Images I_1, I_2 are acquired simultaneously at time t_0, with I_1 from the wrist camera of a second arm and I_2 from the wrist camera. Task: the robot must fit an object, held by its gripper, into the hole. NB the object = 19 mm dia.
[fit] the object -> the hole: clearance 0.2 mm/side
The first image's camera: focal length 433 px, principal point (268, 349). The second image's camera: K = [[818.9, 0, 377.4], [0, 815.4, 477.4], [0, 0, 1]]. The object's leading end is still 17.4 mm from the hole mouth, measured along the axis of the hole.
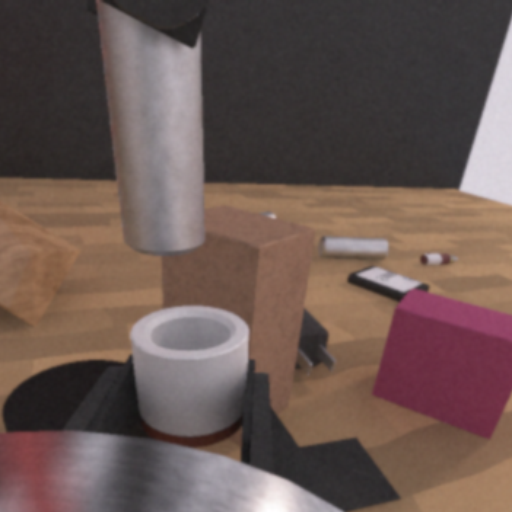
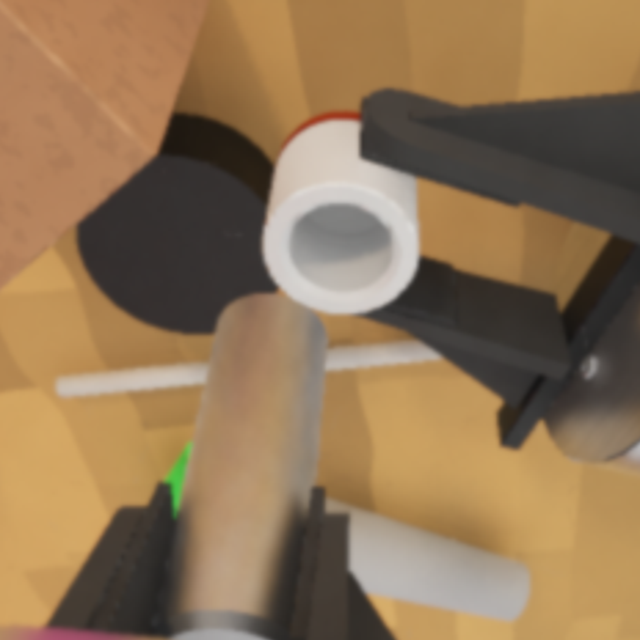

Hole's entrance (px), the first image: (190, 328)
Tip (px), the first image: (165, 246)
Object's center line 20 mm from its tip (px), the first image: (159, 156)
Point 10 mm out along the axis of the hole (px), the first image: (189, 290)
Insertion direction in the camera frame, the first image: [-0.05, 0.87, 0.49]
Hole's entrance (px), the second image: (340, 254)
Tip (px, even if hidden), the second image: (273, 331)
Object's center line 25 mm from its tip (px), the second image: (257, 438)
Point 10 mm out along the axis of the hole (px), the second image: (338, 288)
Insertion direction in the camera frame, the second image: [0.02, -0.77, 0.63]
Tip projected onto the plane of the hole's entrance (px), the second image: (282, 270)
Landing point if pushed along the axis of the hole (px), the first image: (169, 311)

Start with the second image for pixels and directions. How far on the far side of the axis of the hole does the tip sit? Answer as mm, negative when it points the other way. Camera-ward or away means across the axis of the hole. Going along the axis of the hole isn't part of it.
5.3

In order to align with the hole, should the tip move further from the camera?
No

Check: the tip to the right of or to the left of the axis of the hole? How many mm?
10.2 mm left

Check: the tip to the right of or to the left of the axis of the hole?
Left

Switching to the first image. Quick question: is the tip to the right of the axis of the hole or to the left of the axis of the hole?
Left

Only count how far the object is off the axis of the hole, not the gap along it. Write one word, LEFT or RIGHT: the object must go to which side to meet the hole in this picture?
RIGHT
